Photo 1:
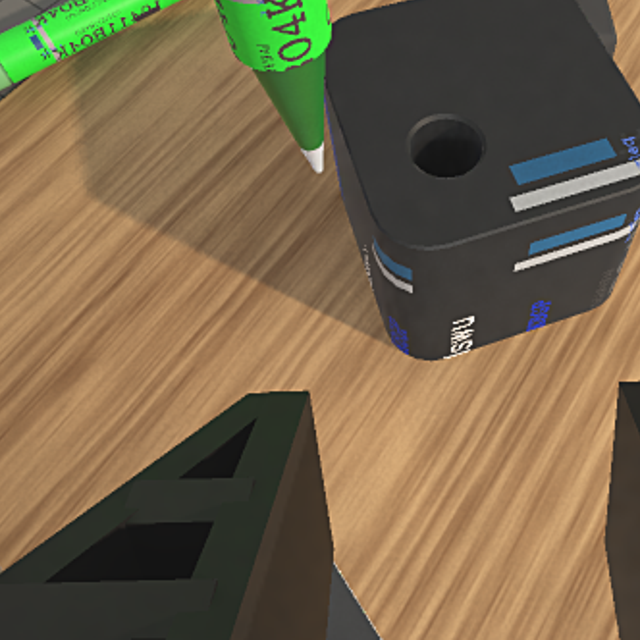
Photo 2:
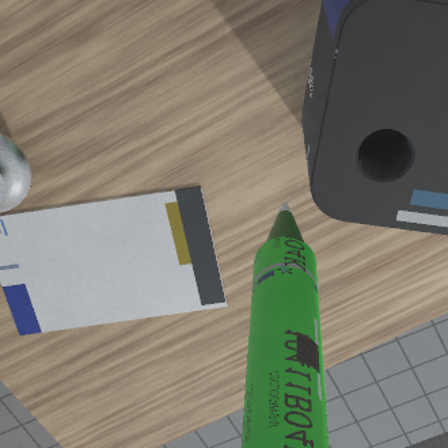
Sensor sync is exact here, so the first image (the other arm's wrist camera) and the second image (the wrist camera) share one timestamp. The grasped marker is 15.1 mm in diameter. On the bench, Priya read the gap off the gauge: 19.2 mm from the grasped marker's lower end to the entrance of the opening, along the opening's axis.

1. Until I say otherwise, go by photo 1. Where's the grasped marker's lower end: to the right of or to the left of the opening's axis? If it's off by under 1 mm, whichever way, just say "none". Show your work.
Leading end at (318, 169), opening at (446, 145)
Gap along the axis ≈ 19.2 mm
Pushed straight in, it lands at (330, 223)
Its miss has a component of 122.1 px to the left
Scale that way ≈ 4.8 px/mm
Offset = 122.1 / 4.8 = 25.4 mm
=> left

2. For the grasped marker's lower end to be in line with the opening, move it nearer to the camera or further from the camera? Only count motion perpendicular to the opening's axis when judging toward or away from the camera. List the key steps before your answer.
Photo 1: leading end at (318, 169), opening at (446, 145)
Photo 2: leading end at (285, 204), opening at (385, 155)
Let g be the gap along the axis, d the offset away from photo 1's camera, and s the offset to the right in photo 1
s ≈ -25.5 mm
In photo 1 it looks -4.7 mm out along the axis: 0.6 g + 0.8 d + 0.1 s = -4.7
In photo 2 it looks 3.9 mm out along the axis: 0.41 g - 0.67 d + 0.61 s = 3.9
Solving: g = 19.3 mm, d = -17.2 mm
=> further

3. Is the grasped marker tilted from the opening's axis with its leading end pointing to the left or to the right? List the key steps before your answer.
Leading end at (318, 169)
30 mm back along its center line: (286, 54)
If it were straight, that would be at (294, 56)
The difference has a component of 7.5 px to the left
At about 6.64 px/mm, that's 7.5 / 6.64 = 1.1 mm
Its tail end leans asin(1.1 / 30) = 2° that way, so its leading end points to the right
=> right

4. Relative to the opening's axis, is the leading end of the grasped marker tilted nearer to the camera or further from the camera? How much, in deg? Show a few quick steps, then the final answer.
Leading end at (318, 169)
30 mm back along its center line: (286, 54)
If it were straight, that would be at (294, 56)
The difference has a component of 2.6 px further from the camera
At about 4.85 px/mm, that's 2.6 / 4.85 = 0.5 mm
Its tail end leans asin(0.5 / 30) = 1° that way, so its leading end points nearer to the camera
=> nearer, 1°

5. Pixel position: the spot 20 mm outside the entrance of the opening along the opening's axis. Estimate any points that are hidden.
(446, 84)

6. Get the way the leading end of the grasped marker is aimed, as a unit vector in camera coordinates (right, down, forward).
[0.03, 0.57, 0.82]

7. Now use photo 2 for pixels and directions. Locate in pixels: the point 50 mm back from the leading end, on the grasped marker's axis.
(285, 297)

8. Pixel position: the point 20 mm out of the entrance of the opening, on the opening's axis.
(395, 184)

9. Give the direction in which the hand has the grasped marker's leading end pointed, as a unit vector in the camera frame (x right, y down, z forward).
[0.00, -0.44, 0.90]

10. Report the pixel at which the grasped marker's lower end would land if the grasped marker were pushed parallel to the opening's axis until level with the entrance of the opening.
(283, 175)

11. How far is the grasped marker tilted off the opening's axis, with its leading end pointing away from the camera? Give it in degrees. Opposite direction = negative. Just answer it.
2
